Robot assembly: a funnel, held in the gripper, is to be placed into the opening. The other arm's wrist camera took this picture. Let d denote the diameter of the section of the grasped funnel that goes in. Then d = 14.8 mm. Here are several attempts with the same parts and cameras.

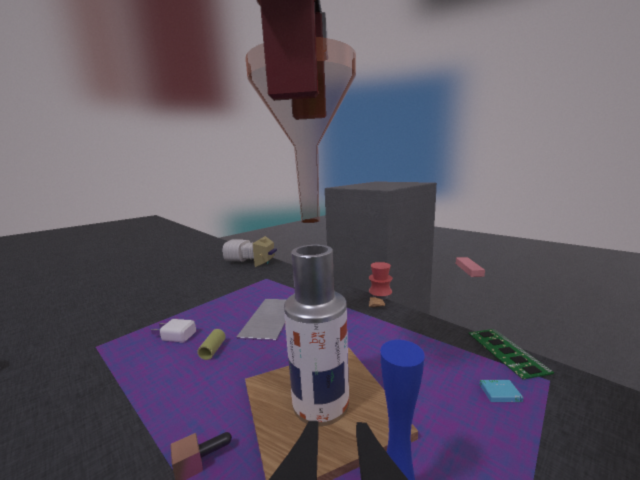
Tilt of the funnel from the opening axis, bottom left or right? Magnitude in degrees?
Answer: 0°
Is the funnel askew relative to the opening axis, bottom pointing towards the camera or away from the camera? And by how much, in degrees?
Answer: 0°
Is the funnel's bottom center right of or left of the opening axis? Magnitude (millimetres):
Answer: 0.0 mm
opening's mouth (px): (312, 250)
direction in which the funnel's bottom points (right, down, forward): [0.05, 0.97, 0.26]
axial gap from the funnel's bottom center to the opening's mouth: 19.7 mm

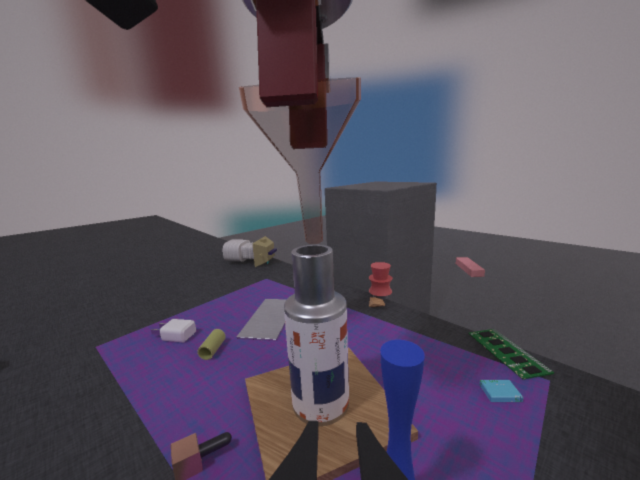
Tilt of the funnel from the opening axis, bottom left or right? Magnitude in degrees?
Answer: 2° right
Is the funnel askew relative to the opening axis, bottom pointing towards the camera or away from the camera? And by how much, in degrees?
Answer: 15° away
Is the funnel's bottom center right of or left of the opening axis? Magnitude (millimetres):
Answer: 1.9 mm right
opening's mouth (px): (312, 250)
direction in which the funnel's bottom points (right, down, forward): [0.07, 0.86, 0.50]
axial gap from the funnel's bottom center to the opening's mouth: 6.3 mm

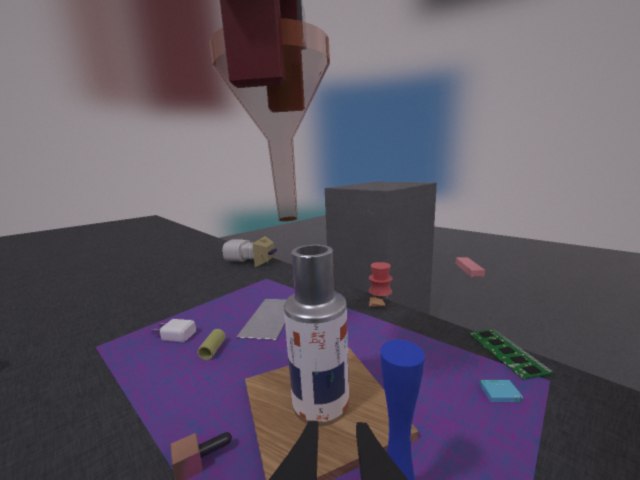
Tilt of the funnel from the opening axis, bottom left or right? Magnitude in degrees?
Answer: 1° right
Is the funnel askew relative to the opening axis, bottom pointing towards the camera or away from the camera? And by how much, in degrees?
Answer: 0°
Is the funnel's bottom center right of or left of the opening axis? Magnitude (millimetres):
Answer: 13.9 mm left
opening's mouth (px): (312, 250)
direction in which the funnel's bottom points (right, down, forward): [0.07, 0.96, 0.26]
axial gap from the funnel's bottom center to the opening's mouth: 23.6 mm

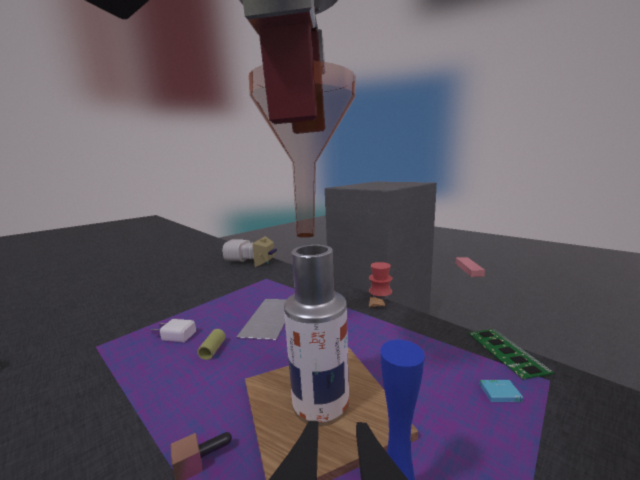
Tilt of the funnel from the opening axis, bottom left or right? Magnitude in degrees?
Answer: 3° left
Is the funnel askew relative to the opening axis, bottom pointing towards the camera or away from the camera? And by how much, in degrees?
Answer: 1° towards
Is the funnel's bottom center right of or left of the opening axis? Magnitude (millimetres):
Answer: 3.9 mm left
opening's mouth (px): (312, 250)
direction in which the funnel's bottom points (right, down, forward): [0.00, 0.97, 0.24]
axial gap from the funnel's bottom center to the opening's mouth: 10.2 mm

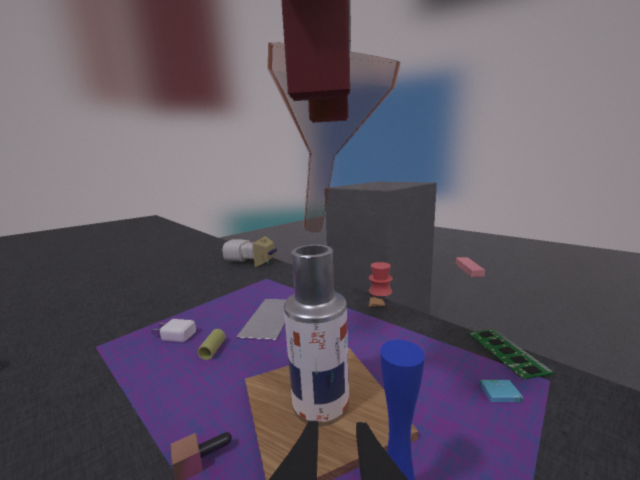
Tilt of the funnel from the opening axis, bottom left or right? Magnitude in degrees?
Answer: 9° left
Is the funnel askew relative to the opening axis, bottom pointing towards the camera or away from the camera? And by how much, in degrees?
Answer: 16° away
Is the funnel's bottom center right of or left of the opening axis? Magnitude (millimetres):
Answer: 1.3 mm right
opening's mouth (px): (312, 250)
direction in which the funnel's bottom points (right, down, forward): [-0.12, 0.85, 0.51]
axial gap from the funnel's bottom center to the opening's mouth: 16.6 mm

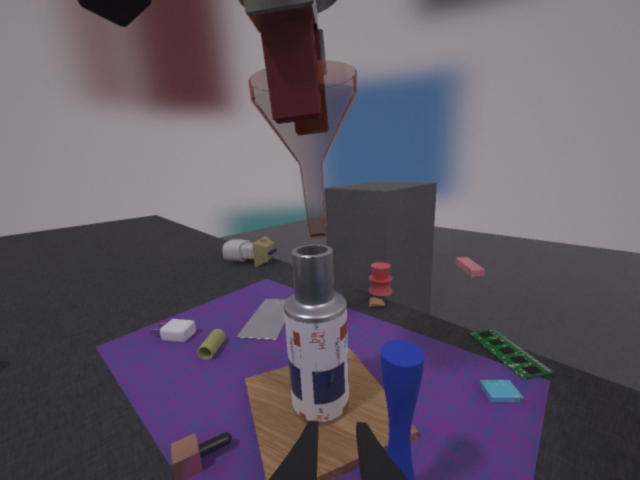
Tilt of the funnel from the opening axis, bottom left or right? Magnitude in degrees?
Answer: 2° right
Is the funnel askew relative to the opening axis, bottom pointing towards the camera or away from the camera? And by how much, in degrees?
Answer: 0°
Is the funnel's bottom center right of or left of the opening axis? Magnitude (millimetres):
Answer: 4.5 mm right
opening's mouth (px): (312, 250)
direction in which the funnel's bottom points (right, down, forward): [0.09, 0.96, 0.26]
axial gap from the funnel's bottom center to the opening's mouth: 9.5 mm

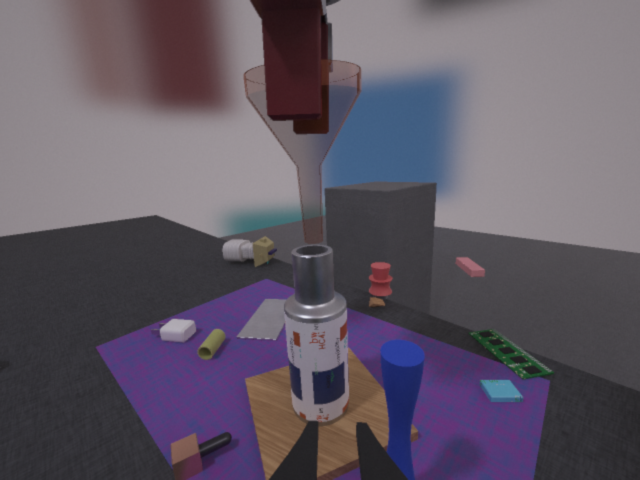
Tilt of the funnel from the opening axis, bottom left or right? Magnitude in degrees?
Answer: 1° right
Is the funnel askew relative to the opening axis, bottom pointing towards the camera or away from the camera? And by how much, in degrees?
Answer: 4° away
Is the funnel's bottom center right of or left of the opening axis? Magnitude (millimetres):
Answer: 1.5 mm right
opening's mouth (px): (312, 250)
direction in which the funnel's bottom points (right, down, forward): [0.06, 0.94, 0.33]
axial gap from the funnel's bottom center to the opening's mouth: 8.4 mm

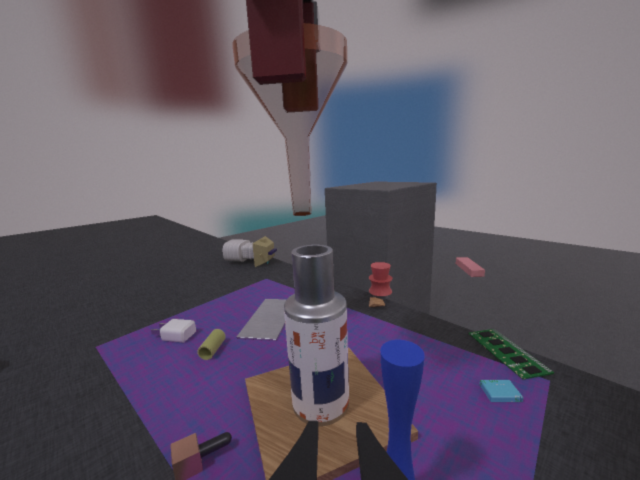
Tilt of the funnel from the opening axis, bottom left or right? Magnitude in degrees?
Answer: 0°
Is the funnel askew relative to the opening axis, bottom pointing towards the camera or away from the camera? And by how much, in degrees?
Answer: 2° away
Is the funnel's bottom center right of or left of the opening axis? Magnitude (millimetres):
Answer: 5.0 mm left
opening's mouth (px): (312, 250)
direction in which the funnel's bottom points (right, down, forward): [0.05, 0.95, 0.30]
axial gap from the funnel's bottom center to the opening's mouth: 24.9 mm
